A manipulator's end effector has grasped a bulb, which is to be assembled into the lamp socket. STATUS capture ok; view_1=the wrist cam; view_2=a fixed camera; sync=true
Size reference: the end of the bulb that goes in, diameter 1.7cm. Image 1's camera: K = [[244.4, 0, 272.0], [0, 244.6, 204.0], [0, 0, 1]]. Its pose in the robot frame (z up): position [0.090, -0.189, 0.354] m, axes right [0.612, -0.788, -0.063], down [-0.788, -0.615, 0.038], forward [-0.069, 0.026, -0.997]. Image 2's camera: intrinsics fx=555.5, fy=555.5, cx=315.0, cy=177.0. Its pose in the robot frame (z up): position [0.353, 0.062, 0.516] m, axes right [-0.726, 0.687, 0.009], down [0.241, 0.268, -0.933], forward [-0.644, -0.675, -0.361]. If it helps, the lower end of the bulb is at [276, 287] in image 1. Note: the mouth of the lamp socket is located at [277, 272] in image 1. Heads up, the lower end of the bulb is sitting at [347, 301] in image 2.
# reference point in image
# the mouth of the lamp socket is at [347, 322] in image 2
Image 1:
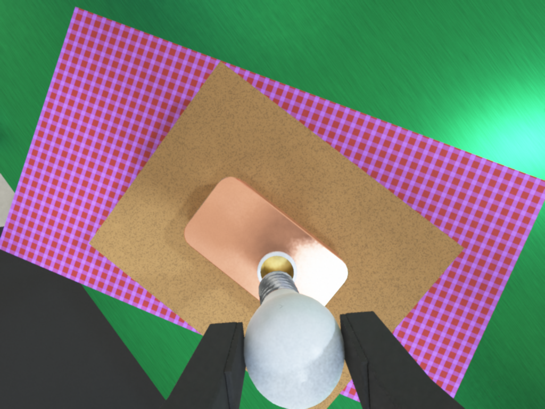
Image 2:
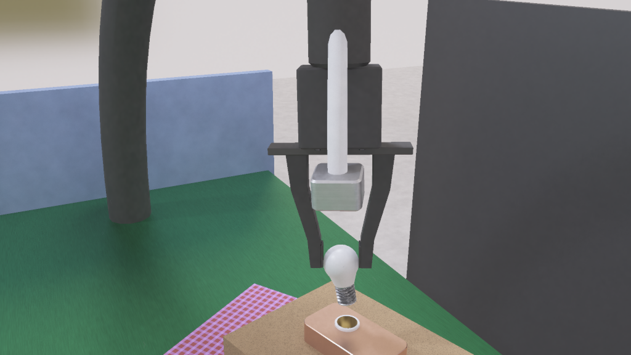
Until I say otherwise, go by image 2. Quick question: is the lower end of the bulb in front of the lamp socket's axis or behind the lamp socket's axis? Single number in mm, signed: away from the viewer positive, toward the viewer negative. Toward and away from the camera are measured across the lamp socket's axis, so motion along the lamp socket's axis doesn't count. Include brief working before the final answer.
Image 2: leading end at [347, 301], lamp socket at [347, 322]
Image 1: leading end at [276, 287], lamp socket at [277, 272]
Let g be the gap along the axis, d the offset away from image 2's camera, and s the offset to the right in image 2
s ≈ -0.6 mm
In image 2 it looks 16.7 mm out along the axis: 0.81 g + 0.58 d = 16.7
In image 1 it looks 6.6 mm out along the axis: 0.31 g + 0.93 d + 0.2 s = 6.6
Solving: g = 20.3 mm, d = 0.5 mm
So: 0.5

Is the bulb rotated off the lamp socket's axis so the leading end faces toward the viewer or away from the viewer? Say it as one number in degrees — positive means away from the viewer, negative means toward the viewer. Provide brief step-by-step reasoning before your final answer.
If it were straight, the bulb would be seen about 56° from end-on
It's seen about 64° from end-on
Its back end leans 64 - 56 = 8° away from the viewer, so its leading end points toward the viewer
So: -8

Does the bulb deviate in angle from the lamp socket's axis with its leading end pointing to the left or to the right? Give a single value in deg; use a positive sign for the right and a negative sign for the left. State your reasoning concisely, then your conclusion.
Leading end at [347, 301]
50 mm back along its center line: [338, 246]
If it were straight, that would be at [349, 249]
The difference has a component of 10.7 px to the left
At about 1.21 px/mm, that's 10.7 / 1.21 = 8.8 mm
Its back end leans asin(8.8 / 50) = 10° that way, so its leading end points to the right
So: 10

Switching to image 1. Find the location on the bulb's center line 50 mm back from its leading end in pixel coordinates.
[305, 386]

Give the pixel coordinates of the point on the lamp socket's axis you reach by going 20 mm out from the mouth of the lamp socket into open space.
[275, 286]

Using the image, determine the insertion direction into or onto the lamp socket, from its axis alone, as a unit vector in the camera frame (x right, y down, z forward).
[0.06, -0.04, 1.00]

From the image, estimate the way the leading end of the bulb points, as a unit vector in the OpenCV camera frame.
[-0.13, -0.15, 0.98]

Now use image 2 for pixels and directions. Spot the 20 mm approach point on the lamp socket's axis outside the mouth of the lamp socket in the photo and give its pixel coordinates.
[347, 302]

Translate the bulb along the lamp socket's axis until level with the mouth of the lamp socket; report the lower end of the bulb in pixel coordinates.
[346, 321]

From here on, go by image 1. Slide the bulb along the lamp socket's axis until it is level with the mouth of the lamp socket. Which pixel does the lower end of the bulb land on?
[278, 273]

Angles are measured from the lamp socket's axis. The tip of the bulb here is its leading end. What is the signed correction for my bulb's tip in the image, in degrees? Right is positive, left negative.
12°

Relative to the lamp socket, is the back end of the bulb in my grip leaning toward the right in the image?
Yes
